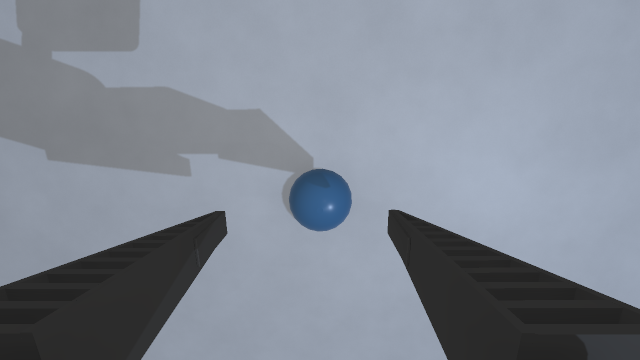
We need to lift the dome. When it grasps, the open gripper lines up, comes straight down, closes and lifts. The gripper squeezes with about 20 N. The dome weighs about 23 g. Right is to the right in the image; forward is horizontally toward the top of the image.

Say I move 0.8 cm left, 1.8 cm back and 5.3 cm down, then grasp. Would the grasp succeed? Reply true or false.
false
